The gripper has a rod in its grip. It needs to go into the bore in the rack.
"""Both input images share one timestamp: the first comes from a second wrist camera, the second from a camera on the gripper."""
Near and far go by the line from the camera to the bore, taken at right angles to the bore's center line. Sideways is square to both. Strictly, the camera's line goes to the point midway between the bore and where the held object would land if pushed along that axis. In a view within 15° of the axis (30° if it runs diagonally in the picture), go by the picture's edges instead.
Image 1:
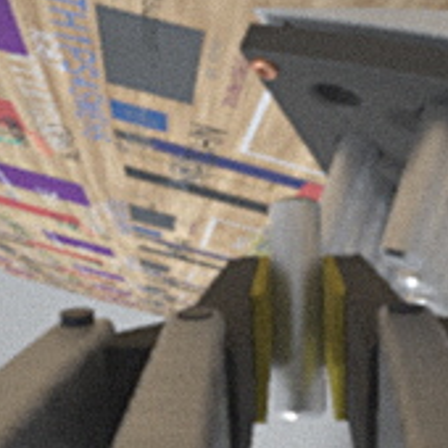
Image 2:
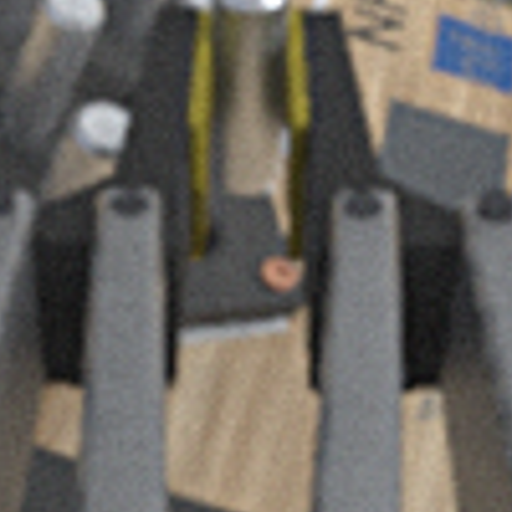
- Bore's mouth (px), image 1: (336,99)
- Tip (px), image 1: (294,201)
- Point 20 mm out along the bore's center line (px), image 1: (309,173)
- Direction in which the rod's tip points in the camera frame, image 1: [-0.02, -0.98, 0.20]
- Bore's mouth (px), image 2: (189,230)
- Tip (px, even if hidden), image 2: (247,172)
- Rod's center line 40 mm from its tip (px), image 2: (249,7)
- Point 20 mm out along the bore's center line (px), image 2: (227,172)
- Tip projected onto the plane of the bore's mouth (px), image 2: (190,258)
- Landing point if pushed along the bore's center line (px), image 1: (336,87)
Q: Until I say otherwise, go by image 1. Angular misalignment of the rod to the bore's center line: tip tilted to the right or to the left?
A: Left
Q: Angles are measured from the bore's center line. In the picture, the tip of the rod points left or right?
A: left
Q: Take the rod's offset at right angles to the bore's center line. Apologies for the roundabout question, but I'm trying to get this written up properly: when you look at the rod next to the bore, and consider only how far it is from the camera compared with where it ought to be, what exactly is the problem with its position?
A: It's too close to the camera
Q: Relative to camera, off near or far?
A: Near
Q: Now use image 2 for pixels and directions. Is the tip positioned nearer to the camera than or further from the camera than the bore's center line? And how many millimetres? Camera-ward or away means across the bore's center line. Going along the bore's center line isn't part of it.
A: Nearer, 6 mm
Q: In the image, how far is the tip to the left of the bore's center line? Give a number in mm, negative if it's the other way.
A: -3
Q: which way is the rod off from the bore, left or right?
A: right
